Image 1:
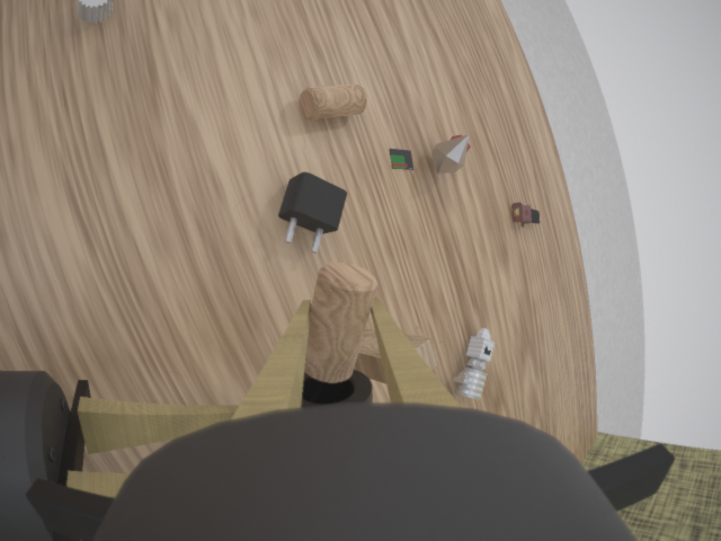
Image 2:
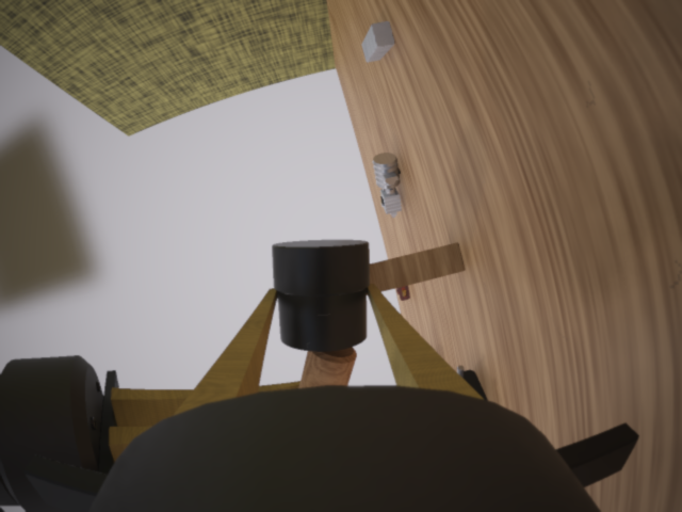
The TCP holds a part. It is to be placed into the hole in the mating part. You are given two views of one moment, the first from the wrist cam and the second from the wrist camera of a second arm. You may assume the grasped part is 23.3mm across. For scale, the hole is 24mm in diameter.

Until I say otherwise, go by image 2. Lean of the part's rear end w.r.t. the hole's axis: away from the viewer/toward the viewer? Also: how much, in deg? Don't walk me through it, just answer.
9° away
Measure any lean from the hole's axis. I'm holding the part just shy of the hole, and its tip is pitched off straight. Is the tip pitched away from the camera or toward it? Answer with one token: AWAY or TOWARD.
TOWARD
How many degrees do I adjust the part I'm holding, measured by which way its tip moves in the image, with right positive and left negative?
-15°
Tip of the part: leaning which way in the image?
Right
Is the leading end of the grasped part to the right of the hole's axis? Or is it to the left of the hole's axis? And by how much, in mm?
4.6 mm right
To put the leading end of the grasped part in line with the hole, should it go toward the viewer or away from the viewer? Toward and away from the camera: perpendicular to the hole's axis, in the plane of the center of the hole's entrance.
Toward
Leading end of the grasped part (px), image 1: [325, 368]
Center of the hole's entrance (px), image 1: [326, 387]
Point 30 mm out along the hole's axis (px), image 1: [321, 323]
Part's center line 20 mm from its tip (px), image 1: [335, 330]
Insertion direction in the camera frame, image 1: [0.03, 0.97, 0.24]
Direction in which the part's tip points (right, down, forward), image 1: [-0.24, 0.91, 0.35]
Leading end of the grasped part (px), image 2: [334, 346]
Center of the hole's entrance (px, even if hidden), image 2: [323, 335]
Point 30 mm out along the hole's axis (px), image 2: [326, 393]
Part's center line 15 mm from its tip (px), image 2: [327, 371]
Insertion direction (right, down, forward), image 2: [-0.03, -0.99, -0.11]
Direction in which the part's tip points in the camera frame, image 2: [0.23, -0.94, -0.24]
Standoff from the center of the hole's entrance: 6.3 mm
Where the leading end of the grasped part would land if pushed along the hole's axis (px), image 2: [333, 333]
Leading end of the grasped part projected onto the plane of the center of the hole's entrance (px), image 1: [326, 381]
